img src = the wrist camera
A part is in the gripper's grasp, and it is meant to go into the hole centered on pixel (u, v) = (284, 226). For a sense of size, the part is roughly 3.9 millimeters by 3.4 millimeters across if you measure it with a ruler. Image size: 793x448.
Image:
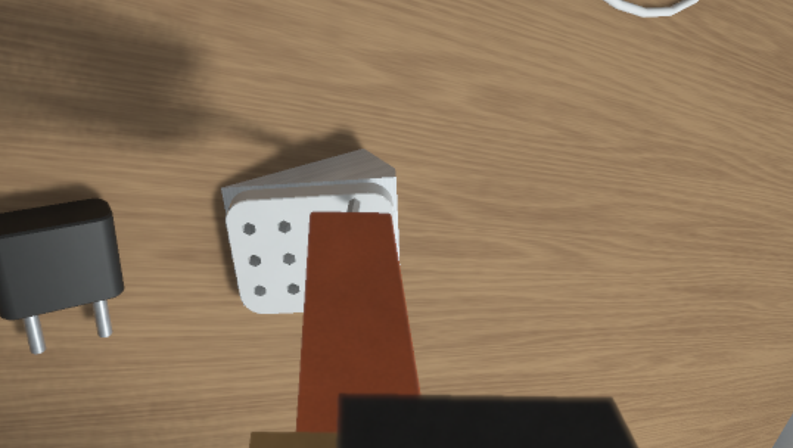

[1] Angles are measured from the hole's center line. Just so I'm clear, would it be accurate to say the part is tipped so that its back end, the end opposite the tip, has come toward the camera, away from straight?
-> Yes
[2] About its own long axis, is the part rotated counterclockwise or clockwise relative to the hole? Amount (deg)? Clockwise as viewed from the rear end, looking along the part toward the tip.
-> Unclear from this view: probably between 25° clockwise and 7° counterclockwise. A closer look or another angle would help.
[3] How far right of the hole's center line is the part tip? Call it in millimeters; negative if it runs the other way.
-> +20.8
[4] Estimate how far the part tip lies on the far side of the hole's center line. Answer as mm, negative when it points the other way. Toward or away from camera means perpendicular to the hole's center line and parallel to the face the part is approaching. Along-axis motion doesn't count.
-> -12.1
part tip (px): (354, 204)
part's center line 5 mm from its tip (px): (353, 209)
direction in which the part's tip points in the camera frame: [0.09, -0.37, 0.93]
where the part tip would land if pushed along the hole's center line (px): (354, 200)
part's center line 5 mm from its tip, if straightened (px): (354, 211)
